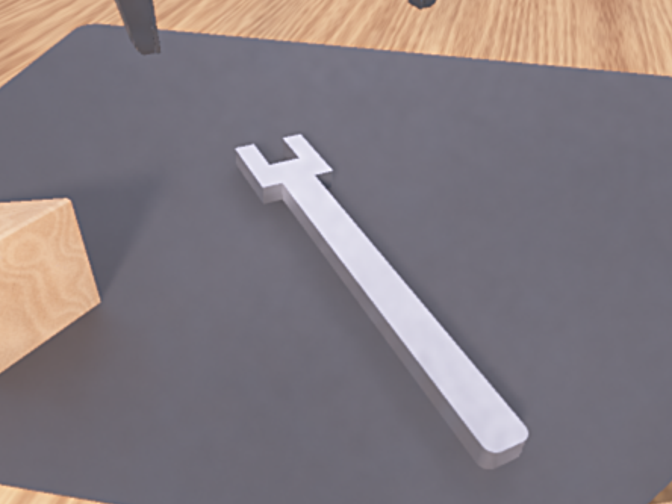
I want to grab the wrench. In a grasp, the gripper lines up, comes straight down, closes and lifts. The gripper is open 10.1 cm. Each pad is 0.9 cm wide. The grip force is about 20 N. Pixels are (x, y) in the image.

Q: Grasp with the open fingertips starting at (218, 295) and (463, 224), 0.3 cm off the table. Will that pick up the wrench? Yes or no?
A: Yes
